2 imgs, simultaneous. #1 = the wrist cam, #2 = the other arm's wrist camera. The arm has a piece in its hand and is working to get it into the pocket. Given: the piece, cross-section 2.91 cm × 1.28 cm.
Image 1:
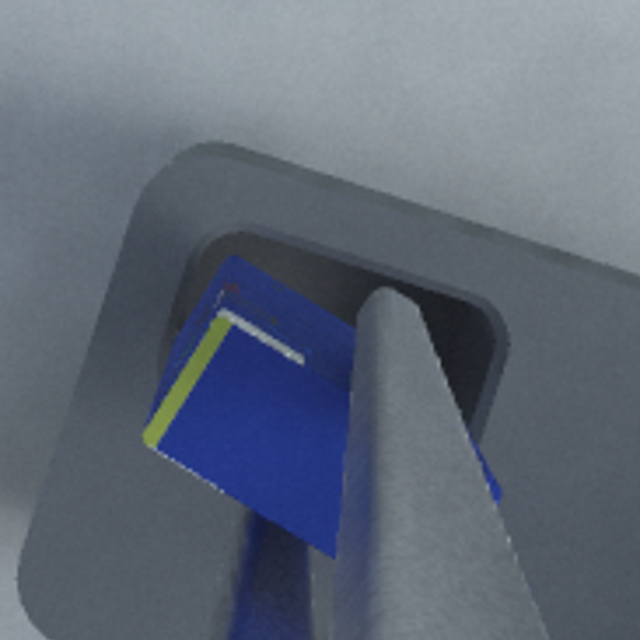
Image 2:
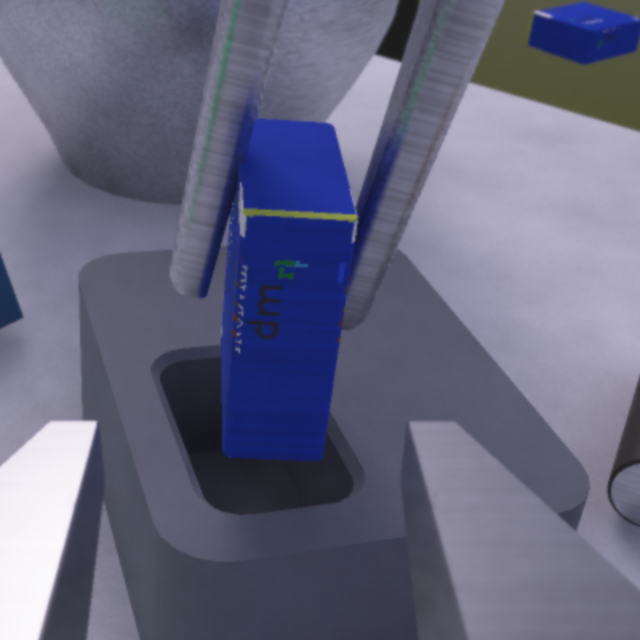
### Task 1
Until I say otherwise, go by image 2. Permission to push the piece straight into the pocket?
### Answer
Not yet. Turn the piece 14.0 degrees anticlockwise, as seen from its rear end. Then push it straight in.
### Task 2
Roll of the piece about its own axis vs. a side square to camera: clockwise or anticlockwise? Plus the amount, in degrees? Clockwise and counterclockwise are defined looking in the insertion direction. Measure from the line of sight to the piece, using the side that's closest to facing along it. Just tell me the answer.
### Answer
Anticlockwise, 6.1 degrees
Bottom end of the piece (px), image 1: (309, 366)
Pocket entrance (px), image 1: (334, 353)
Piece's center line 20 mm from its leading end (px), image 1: (316, 418)
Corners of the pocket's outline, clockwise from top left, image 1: (212, 221), (509, 316), (455, 482), (157, 390)
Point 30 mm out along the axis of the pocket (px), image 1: (356, 427)
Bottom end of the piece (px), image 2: (268, 393)
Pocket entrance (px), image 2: (251, 418)
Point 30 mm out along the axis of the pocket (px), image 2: (267, 226)
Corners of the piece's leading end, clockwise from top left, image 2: (220, 335), (306, 339), (323, 462), (222, 458)
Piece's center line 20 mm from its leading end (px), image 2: (281, 264)
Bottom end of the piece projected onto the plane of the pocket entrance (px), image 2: (264, 430)
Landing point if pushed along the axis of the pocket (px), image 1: (307, 353)
